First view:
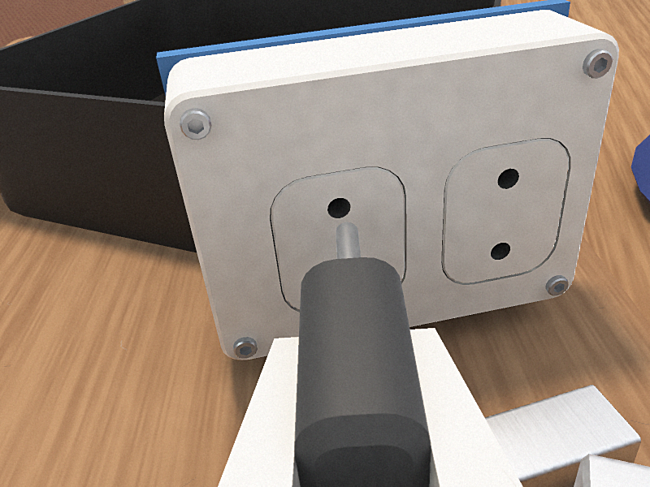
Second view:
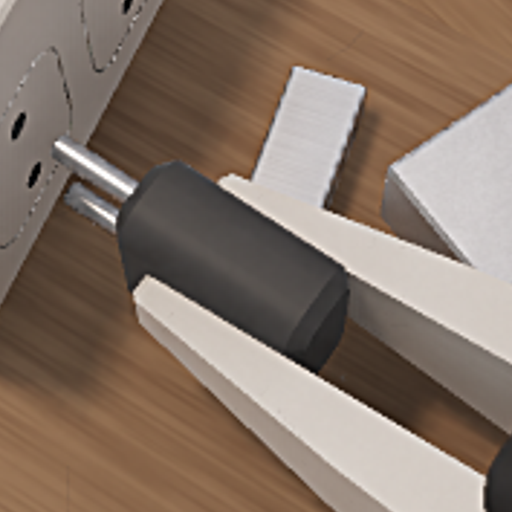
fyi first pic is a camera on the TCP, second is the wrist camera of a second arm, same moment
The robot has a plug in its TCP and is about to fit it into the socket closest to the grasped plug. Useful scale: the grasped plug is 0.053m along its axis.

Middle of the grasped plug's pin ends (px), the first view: (349, 268)
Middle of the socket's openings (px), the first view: (342, 246)
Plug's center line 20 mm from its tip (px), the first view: (354, 336)
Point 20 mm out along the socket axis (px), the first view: (365, 304)
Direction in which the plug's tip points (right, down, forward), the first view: [-0.01, -0.57, 0.82]
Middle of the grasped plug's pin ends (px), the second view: (63, 169)
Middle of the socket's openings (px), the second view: (26, 151)
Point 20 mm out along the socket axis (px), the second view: (134, 196)
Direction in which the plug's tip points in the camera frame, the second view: [-0.81, -0.54, 0.23]
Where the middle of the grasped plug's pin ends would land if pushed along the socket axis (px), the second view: (27, 154)
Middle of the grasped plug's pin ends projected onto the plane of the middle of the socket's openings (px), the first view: (342, 250)
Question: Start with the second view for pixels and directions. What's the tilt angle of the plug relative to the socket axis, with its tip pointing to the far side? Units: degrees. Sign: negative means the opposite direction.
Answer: +3
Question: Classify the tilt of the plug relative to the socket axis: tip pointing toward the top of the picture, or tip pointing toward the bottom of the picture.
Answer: Up
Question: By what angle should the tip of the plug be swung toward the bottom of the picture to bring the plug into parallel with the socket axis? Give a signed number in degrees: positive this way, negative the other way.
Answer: +10
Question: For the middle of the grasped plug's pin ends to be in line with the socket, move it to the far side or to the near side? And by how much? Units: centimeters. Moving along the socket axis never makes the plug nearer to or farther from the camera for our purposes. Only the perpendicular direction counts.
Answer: 0.10 cm to the near side
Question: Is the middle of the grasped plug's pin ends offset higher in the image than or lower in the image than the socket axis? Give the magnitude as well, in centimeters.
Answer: 0.04 cm lower
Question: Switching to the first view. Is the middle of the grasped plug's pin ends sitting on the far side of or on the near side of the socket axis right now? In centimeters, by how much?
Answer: 0.10 cm to the far side
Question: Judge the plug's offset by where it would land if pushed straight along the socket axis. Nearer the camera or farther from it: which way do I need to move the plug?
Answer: Nearer the camera.
